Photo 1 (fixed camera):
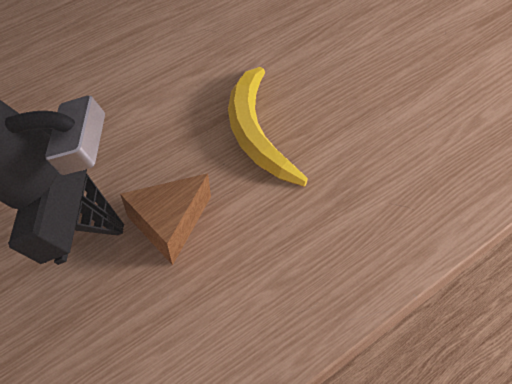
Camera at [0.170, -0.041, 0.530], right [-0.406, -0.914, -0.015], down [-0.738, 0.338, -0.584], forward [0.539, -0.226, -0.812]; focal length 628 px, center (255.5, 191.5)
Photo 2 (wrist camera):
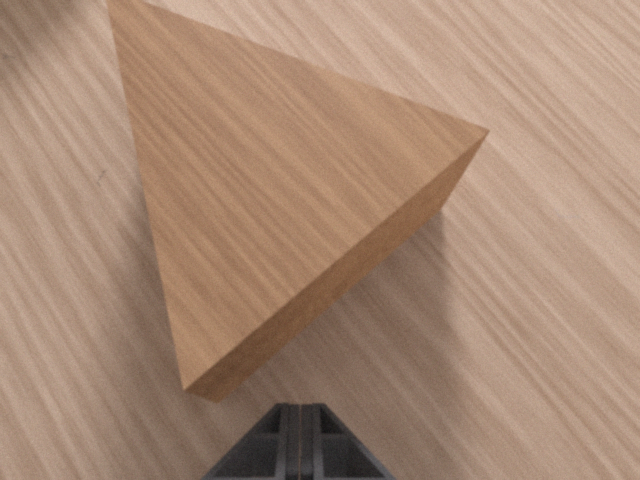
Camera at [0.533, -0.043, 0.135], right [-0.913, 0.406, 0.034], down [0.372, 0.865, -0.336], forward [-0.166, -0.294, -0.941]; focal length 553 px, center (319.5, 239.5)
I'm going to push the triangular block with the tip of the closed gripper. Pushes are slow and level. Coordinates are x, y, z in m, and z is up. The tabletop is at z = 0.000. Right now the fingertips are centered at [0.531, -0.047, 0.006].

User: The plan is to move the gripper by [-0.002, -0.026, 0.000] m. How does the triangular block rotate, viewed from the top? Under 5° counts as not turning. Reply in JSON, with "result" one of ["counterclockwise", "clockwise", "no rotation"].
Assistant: {"result": "clockwise"}

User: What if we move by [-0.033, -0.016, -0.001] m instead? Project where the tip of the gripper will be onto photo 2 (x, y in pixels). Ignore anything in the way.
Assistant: [397, 296]

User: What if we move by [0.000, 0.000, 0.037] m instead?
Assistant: [299, 406]
